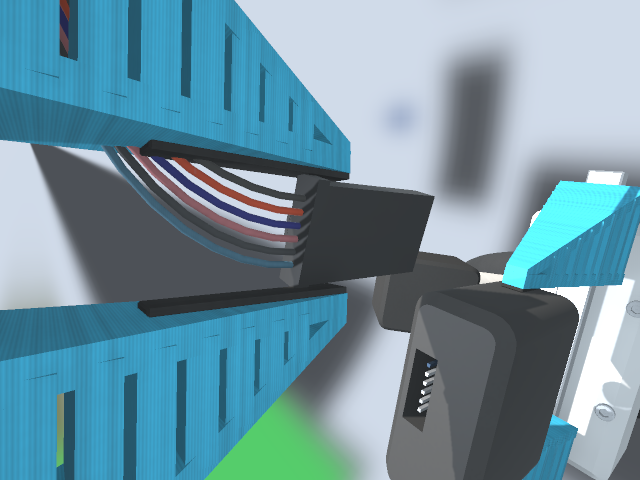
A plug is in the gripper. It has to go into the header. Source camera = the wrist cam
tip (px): [414, 231]
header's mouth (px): [419, 389]
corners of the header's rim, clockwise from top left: [416, 348], [438, 360], [422, 432], [402, 416]
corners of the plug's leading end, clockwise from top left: [416, 190], [435, 196], [413, 271], [396, 262]
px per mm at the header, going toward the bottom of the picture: 5.5
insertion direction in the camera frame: [0.78, 0.00, 0.63]
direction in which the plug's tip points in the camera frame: [0.78, -0.02, 0.62]
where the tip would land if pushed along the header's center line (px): [423, 231]
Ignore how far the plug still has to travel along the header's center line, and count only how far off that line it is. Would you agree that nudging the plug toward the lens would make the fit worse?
Yes
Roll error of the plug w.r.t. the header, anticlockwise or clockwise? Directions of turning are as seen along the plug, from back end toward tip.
clockwise
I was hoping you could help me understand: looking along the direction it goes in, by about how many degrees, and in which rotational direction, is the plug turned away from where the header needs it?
7° clockwise
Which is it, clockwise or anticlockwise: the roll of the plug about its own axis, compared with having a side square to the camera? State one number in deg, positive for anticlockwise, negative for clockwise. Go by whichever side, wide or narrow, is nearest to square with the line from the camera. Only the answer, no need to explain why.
-19
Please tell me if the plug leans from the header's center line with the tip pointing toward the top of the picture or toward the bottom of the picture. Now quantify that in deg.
1° up
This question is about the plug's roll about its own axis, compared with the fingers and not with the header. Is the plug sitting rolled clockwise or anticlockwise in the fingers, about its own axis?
clockwise
